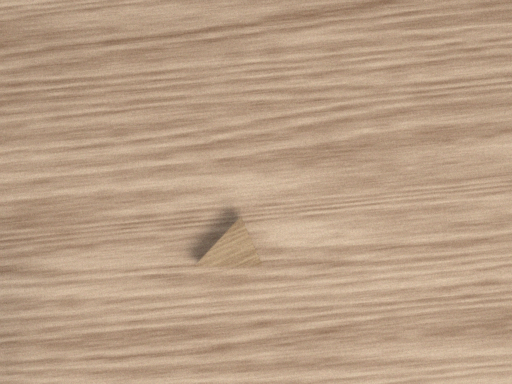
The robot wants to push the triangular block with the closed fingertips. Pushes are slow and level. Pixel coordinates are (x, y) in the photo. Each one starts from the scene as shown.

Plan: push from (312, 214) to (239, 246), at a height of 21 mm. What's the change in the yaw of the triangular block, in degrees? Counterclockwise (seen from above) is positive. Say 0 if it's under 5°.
0

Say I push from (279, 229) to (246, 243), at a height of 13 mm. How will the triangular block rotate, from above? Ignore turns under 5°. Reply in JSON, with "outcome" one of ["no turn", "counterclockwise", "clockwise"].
{"outcome": "no turn"}
